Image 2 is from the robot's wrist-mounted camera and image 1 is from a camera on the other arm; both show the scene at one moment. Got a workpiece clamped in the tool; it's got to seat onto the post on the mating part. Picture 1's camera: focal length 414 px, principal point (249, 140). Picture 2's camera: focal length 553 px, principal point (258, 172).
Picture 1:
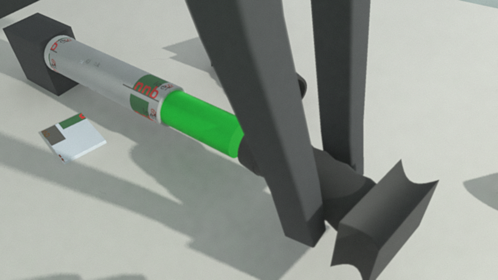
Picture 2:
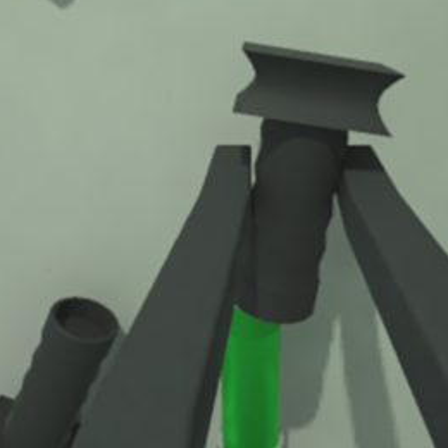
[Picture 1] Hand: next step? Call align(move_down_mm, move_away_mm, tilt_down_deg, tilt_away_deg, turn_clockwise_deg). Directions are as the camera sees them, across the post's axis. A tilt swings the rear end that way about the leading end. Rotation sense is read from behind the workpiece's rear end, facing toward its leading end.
align(2.3, 13.2, -7, 6, 0)

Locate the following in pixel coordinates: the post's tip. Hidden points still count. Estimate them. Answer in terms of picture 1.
(240, 139)

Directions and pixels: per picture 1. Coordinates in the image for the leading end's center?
(256, 141)

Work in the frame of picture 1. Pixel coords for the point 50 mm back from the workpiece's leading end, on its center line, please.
(358, 208)

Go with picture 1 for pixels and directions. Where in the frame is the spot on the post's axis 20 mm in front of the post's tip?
(277, 157)

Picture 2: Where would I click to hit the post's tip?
(250, 321)

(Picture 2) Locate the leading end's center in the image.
(273, 301)

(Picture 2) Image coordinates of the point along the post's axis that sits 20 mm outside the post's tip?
(249, 261)

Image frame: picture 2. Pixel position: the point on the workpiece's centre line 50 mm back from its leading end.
(305, 125)

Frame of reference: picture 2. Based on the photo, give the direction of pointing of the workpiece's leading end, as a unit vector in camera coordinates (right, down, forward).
[-0.16, 0.95, 0.29]

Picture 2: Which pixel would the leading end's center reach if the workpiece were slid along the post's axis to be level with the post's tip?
(272, 344)

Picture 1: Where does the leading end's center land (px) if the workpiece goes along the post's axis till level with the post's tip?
(230, 129)

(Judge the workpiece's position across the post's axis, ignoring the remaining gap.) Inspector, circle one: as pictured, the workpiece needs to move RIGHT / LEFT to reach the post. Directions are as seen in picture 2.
Left

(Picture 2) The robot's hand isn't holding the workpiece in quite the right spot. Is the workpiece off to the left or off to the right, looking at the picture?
It's off to the right.
